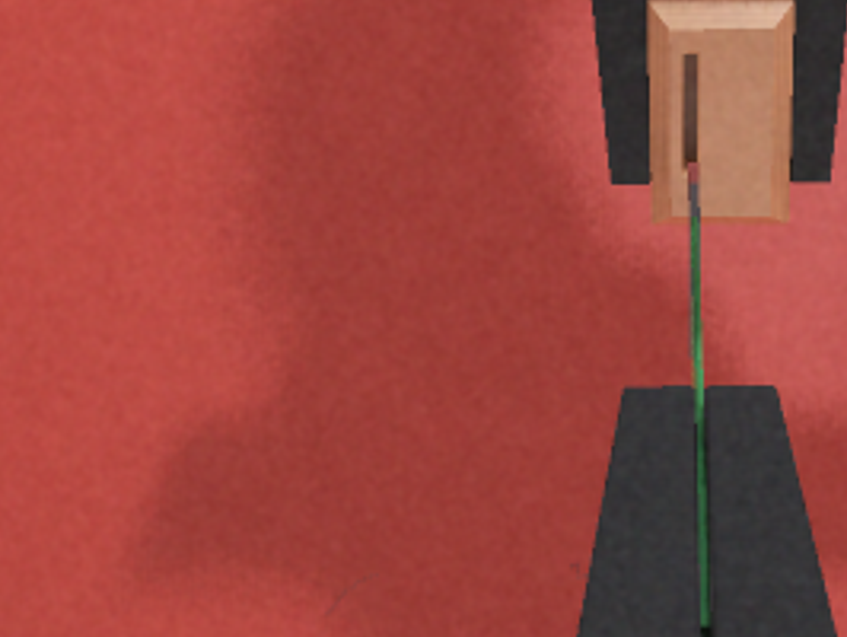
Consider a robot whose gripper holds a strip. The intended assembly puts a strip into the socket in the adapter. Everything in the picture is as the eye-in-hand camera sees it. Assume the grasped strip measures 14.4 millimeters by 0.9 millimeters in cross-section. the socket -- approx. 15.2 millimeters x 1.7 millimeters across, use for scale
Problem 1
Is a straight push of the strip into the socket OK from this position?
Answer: Yes. It's lined up and straight, so push it straight in.

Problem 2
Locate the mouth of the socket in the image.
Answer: [690, 116]

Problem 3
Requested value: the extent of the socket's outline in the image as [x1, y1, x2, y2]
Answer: [682, 55, 698, 174]

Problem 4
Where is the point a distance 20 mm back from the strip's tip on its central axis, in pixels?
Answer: [696, 360]

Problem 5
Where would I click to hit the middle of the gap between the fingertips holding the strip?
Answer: [700, 485]

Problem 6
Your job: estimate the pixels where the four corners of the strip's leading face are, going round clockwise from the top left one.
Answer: [688, 162], [698, 162], [698, 294], [689, 294]

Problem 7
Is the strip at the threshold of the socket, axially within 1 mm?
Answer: No

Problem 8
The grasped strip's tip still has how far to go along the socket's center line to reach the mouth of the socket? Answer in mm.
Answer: 25.3 mm

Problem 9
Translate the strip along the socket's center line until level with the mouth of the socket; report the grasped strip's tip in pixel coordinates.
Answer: [690, 116]

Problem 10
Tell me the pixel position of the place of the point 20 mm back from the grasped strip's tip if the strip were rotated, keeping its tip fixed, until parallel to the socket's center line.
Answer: [696, 360]

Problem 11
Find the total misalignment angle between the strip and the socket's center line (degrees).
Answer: 0
